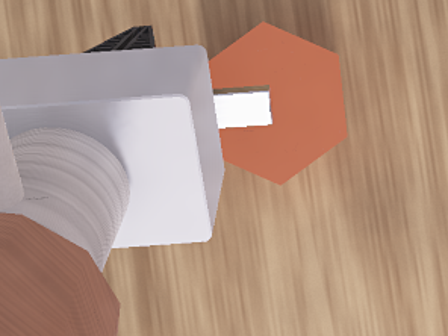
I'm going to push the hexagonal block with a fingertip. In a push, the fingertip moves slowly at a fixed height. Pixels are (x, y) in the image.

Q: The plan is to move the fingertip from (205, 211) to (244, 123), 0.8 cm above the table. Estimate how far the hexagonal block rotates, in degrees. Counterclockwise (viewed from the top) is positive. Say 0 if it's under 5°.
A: -13

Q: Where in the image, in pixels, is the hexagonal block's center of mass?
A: (274, 103)

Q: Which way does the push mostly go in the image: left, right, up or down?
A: up
